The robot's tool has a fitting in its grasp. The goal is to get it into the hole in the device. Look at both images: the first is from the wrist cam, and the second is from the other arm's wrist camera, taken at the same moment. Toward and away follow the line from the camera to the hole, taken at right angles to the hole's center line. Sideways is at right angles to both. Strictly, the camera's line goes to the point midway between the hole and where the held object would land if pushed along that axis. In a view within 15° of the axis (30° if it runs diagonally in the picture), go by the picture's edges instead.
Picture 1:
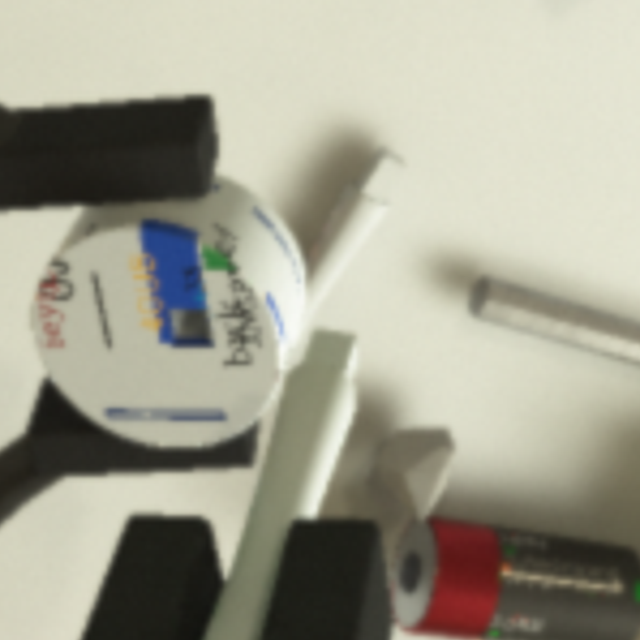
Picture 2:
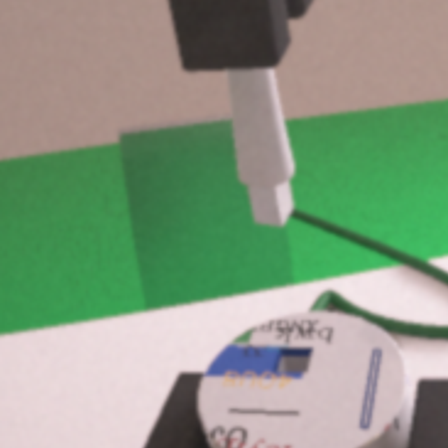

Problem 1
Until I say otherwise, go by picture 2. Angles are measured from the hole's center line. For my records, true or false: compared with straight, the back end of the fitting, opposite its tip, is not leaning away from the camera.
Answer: True
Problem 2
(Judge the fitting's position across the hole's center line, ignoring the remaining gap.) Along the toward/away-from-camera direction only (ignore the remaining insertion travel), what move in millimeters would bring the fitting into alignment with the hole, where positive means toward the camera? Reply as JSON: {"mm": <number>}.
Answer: {"mm": 21}
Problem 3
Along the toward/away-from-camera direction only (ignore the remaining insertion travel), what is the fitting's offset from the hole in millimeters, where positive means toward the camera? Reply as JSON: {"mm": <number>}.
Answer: {"mm": -21}
